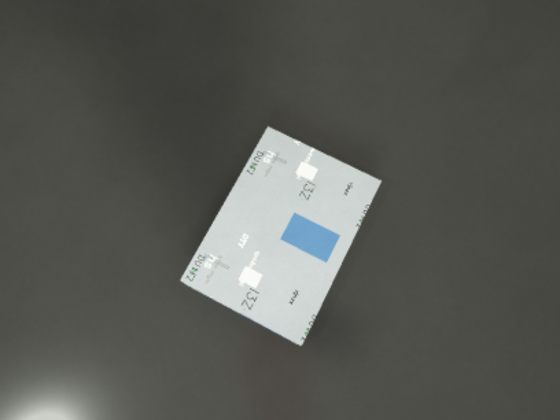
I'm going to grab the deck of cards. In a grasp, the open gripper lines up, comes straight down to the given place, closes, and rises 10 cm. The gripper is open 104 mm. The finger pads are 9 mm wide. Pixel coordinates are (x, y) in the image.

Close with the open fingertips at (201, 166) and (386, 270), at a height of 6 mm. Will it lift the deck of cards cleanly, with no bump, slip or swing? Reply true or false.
true
